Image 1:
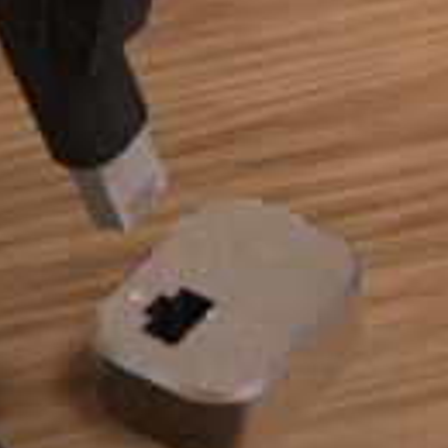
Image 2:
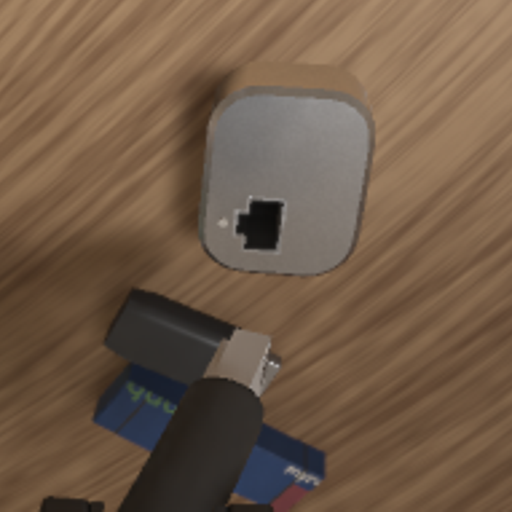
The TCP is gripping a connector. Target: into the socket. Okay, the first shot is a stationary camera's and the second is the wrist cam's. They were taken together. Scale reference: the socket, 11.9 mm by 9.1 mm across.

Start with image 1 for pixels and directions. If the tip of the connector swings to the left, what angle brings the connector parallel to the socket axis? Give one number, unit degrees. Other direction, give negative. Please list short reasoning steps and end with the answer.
Tip at (131, 204)
20 mm back along its center line: (89, 109)
If it were straight, that would be at (122, 108)
The difference has a component of 32.3 px to the left
At about 6.61 px/mm, that's 32.3 / 6.61 = 4.9 mm
Its rear end leans asin(4.9 / 20) = 14° that way, so its tip points to the right
So: 14

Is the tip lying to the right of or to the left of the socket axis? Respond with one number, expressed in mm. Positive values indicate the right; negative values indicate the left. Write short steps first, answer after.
Tip at (131, 204), socket at (178, 316)
Gap along the axis ≈ 32.7 mm
Pushed straight in, it lands at (146, 350)
Its miss has a component of 35.6 px to the left
Scale that way ≈ 6.15 px/mm
Offset = 35.6 / 6.15 = 5.8 mm
So: -5.8

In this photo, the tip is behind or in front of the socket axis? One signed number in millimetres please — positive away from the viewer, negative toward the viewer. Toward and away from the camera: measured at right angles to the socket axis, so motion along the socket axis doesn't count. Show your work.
Image 1: tip at (131, 204), socket at (178, 316)
Image 2: tip at (250, 354), socket at (263, 225)
Let g be the gap along the axis, d the offset away from image 1's camera, and s the offset to the right in image 1
s ≈ -5.8 mm
In image 1 it looks 17.9 mm out along the axis: 0.7 g + 0.72 d = 17.9
In image 2 it looks 23.9 mm out along the axis: 0.49 g - 0.71 d - 0.51 s = 23.9
Solving: g = 32.7 mm, d = -6.9 mm
So: -6.9
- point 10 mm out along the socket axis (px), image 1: (174, 273)
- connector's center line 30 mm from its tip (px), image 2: (192, 473)
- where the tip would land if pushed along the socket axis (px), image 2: (258, 261)

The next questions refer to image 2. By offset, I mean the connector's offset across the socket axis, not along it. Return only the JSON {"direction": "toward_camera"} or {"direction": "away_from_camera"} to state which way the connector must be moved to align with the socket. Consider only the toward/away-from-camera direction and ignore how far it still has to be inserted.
{"direction": "toward_camera"}

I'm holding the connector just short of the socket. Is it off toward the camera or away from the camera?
It's off away from the camera.
